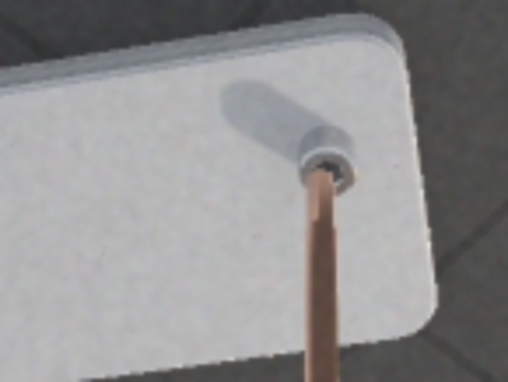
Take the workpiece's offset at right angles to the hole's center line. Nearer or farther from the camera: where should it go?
farther
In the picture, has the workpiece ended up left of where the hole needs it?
Yes
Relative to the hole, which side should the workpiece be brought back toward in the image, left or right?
Right
